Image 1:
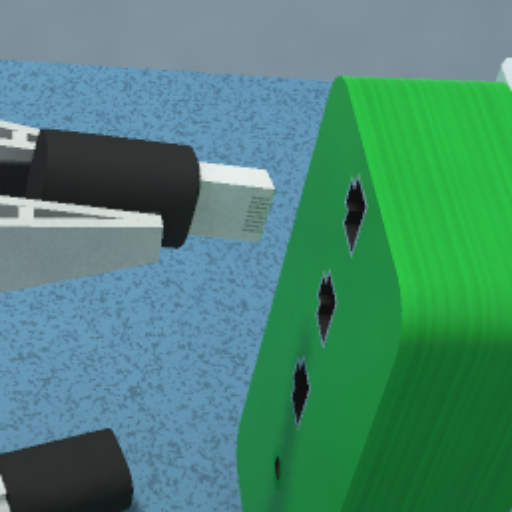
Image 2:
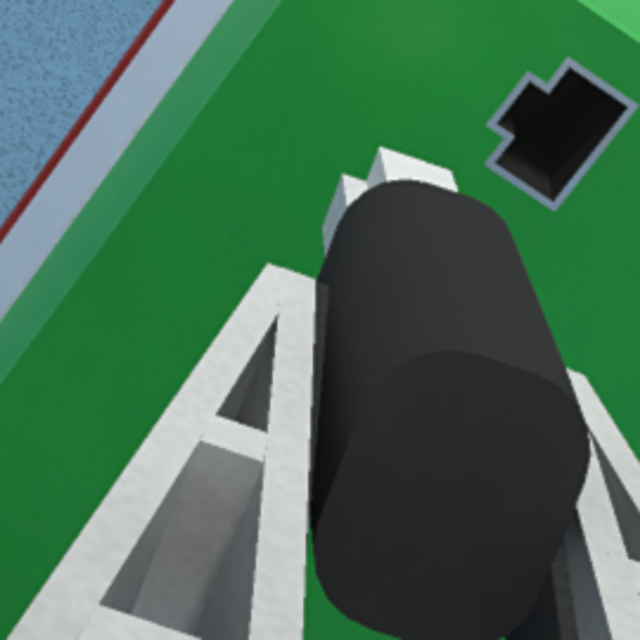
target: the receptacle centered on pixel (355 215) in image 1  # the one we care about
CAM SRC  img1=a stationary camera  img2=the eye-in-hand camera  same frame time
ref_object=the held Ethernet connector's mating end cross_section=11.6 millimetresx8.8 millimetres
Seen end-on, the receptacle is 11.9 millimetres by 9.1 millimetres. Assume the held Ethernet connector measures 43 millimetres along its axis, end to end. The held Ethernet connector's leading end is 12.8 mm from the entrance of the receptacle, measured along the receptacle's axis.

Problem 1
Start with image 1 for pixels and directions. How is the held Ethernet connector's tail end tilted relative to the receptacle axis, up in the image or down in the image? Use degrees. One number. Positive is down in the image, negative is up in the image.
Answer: -4.8
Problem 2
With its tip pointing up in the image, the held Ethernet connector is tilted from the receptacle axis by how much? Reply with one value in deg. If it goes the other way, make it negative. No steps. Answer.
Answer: -4.8
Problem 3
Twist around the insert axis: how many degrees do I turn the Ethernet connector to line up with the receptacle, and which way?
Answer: 14.6°, clockwise
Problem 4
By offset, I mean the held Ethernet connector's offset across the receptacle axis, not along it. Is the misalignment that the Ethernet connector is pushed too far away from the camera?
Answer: Yes
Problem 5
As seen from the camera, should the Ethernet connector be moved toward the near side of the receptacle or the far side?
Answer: near
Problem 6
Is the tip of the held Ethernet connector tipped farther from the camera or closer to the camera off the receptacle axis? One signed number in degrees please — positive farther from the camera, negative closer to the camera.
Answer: 6.3
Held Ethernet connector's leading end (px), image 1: (263, 206)
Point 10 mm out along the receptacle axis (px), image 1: (299, 213)
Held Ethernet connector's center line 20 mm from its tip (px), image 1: (159, 194)
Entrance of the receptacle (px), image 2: (561, 134)
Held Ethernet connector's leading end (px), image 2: (391, 219)
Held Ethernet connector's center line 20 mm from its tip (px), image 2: (414, 324)
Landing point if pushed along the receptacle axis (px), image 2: (392, 153)
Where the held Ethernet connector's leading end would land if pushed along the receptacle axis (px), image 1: (331, 207)
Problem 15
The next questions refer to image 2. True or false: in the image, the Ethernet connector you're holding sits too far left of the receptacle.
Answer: True
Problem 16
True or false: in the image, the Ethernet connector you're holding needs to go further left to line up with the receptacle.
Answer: False
